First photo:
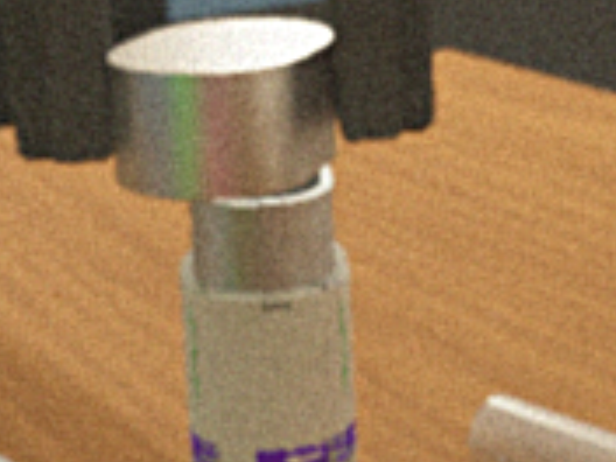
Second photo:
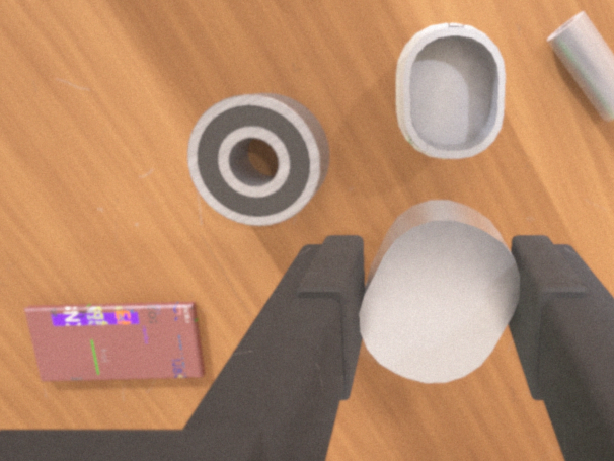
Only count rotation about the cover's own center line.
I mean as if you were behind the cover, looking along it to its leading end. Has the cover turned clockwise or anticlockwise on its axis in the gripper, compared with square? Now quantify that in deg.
Clockwise, 26°
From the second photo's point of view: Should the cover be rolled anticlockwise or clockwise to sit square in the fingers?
Anticlockwise
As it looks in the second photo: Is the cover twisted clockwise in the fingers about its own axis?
Yes
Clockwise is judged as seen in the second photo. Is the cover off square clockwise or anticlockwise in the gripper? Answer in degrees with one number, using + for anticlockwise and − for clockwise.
-26
